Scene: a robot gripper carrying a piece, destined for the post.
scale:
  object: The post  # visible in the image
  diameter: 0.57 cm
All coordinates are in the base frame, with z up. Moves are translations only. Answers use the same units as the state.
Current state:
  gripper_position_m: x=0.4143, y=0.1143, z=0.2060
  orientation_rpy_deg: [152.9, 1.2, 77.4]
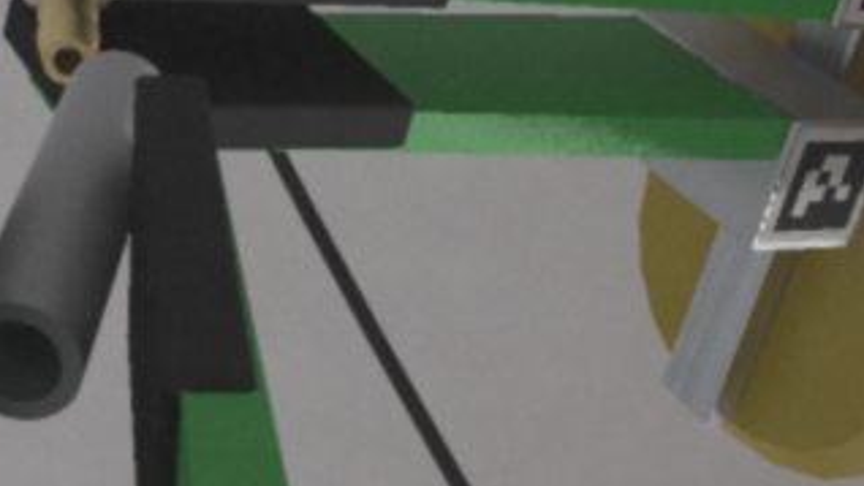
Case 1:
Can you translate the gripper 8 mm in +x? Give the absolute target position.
x=0.4223, y=0.1143, z=0.2060
